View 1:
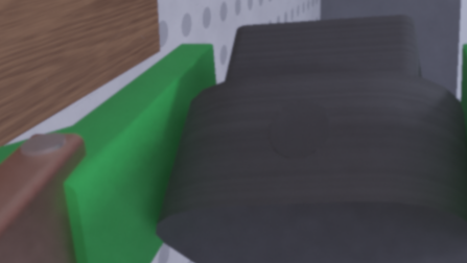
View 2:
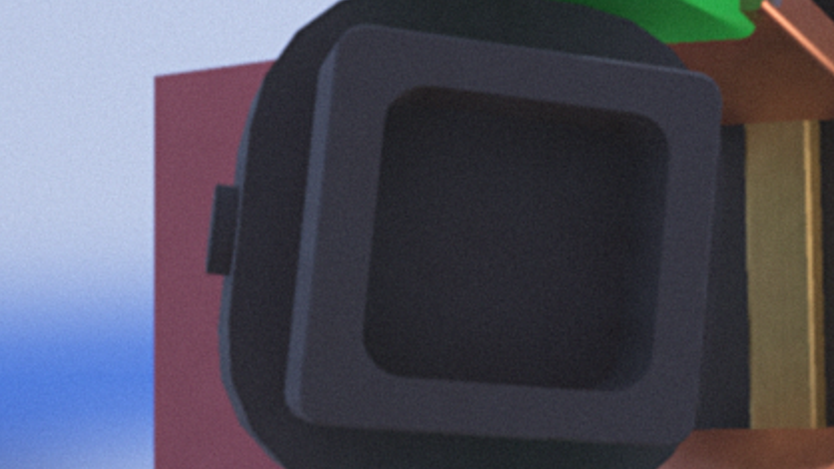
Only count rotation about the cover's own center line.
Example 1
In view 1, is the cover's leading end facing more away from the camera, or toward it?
Away

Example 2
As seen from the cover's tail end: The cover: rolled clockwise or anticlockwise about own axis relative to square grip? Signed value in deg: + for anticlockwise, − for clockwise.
+6
